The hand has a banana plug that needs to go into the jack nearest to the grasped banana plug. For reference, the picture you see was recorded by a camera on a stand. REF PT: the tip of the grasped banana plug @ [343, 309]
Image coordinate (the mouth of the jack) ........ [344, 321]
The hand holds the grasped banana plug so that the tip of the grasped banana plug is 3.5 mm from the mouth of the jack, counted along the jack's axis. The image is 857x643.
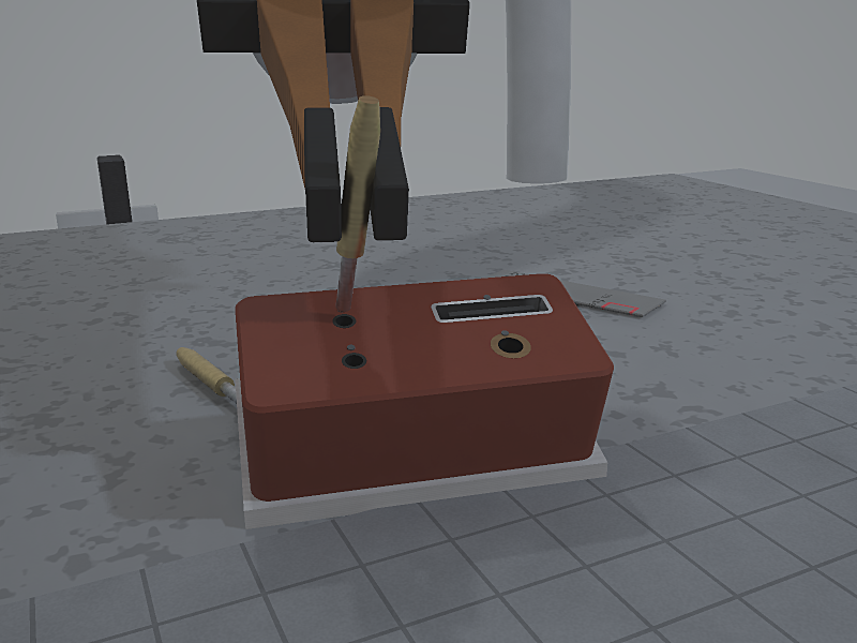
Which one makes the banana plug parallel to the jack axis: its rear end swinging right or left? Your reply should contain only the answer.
left
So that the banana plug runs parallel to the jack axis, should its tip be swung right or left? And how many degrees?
5.8° right
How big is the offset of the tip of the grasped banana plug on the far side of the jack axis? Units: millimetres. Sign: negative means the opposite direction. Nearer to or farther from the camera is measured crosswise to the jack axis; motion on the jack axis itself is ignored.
0.6
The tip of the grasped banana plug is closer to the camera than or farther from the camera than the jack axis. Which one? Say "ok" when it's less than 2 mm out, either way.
ok
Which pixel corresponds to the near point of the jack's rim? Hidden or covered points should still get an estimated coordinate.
[344, 326]
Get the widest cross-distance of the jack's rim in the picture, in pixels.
17
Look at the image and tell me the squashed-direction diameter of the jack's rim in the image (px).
10
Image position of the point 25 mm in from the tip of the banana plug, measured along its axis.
[353, 226]
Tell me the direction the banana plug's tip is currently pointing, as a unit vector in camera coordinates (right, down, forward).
[-0.16, 0.80, 0.57]
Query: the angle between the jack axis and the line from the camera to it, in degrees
53.5
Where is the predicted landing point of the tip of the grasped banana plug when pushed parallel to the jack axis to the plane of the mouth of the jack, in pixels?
[343, 319]
